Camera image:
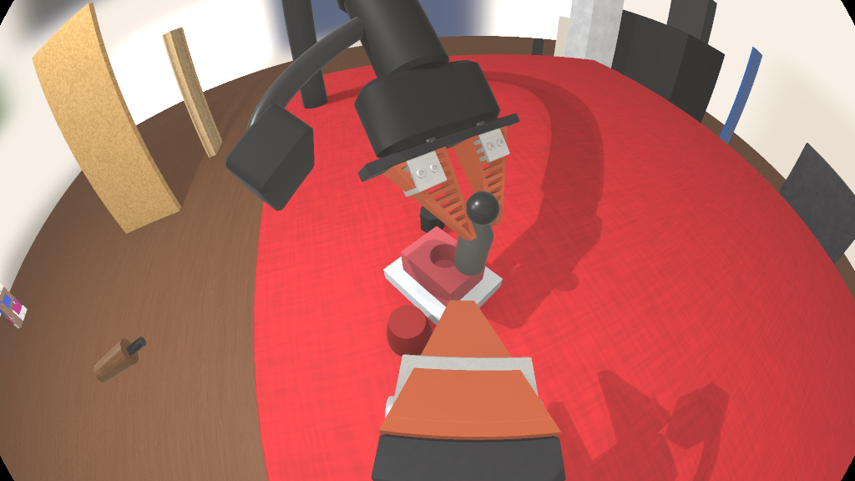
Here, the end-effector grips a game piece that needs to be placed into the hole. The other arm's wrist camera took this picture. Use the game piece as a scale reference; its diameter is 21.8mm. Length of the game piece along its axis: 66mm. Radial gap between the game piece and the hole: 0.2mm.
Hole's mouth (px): [445, 255]
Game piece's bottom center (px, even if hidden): [469, 262]
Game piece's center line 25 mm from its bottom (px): [474, 241]
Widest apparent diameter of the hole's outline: 30 px
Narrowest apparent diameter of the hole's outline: 24 px
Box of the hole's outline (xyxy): [429, 244, 460, 267]
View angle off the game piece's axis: 34 degrees
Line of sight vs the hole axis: 39 degrees
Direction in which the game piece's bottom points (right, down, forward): [-0.02, 0.60, 0.80]
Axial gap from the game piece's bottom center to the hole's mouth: 1 mm
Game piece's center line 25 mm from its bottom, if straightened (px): [472, 239]
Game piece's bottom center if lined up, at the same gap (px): [445, 254]
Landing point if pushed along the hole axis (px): [469, 263]
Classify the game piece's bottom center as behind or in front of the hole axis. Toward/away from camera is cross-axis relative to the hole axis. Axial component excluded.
In front
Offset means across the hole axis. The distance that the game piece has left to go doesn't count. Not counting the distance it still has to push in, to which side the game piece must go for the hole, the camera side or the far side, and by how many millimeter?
To the far side, 6 mm.
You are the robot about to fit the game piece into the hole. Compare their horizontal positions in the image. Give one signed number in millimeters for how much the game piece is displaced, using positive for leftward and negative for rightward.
-18 mm
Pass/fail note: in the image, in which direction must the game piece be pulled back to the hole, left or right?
Left
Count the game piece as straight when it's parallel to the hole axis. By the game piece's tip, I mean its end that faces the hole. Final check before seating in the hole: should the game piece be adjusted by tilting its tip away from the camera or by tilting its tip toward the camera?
It should be adjusted by tilting its tip 4° toward the camera.
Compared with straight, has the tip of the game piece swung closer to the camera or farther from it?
farther
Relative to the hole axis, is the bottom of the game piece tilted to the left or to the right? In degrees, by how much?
3 degrees left
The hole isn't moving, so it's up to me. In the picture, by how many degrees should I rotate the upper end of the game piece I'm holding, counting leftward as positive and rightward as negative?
3°
